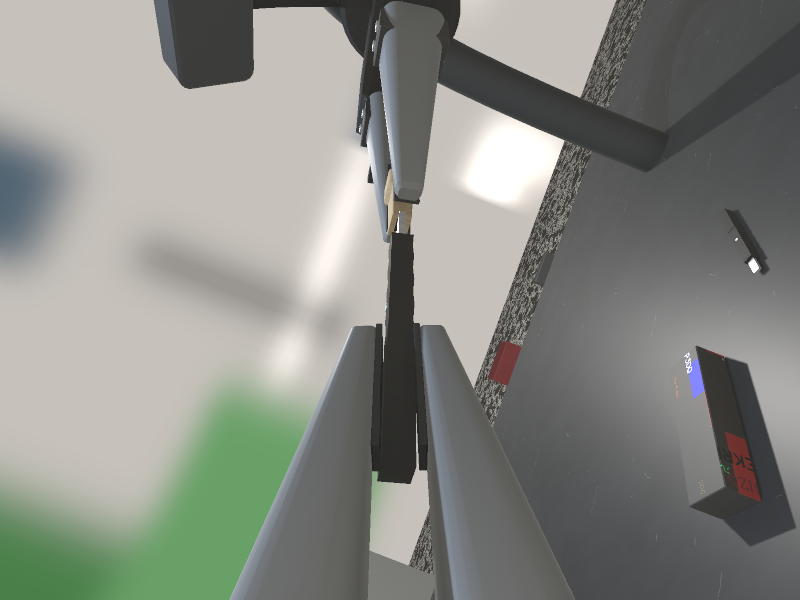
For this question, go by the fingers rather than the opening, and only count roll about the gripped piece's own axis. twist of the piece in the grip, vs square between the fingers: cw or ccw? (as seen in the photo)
cw
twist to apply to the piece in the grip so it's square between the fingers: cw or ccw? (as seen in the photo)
ccw
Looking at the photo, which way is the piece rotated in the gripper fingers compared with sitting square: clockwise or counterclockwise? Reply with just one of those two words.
clockwise
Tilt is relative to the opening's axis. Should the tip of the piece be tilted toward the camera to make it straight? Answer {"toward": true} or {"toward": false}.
{"toward": true}
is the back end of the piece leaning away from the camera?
no
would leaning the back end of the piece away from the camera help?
yes
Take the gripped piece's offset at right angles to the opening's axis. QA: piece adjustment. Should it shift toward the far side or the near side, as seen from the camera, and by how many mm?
Far side, 4.8 mm
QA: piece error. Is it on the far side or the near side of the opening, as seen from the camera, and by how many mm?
Near side, 4.8 mm
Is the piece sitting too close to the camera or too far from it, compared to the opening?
Too close
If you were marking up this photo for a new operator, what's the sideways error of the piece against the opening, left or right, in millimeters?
Right, 0.6 mm
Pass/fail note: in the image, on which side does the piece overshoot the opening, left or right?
Right
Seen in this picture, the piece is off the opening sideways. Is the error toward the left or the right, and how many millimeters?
Toward the right, 0.6 mm
